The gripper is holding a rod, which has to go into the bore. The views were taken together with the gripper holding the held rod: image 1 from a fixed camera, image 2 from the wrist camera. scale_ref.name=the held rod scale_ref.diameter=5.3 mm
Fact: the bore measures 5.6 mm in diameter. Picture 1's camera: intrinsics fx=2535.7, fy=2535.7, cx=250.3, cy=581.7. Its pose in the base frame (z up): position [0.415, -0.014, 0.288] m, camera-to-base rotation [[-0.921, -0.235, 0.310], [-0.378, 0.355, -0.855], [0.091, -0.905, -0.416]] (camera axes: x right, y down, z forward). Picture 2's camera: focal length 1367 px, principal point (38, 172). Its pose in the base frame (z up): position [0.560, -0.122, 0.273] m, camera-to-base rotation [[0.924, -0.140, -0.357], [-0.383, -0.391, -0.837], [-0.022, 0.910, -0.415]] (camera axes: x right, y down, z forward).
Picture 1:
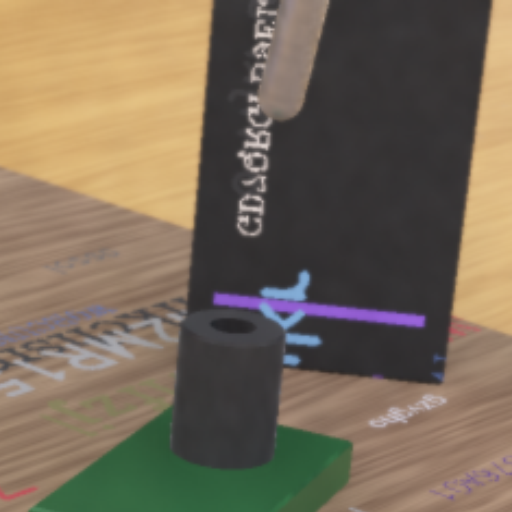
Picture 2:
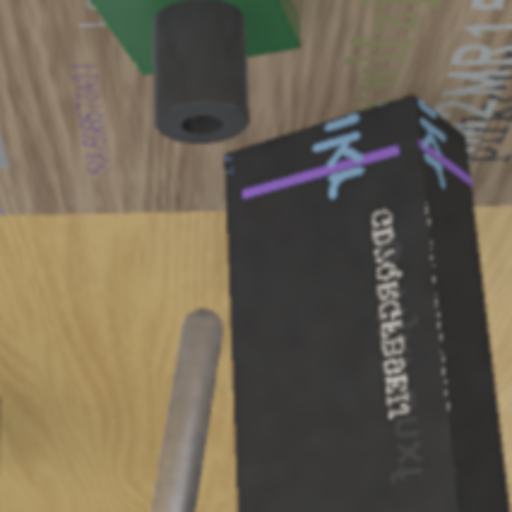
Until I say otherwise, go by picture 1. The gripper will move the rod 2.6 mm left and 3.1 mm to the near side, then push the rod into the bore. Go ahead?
No. Tilt the rod's back end 8° left and 6° to the far side, pivoting on its tip. Then make that move, and guide it straight in.
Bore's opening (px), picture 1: (233, 325)
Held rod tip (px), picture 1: (275, 118)
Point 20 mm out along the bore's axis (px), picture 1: (248, 161)
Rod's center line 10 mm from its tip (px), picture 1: (295, 36)
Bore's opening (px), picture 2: (201, 124)
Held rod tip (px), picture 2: (205, 309)
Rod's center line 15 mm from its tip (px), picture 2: (187, 423)
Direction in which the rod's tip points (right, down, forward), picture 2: [0.20, -0.90, 0.39]
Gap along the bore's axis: 24.5 mm
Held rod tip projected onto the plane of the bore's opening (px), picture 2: (200, 138)
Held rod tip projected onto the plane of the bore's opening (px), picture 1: (255, 319)
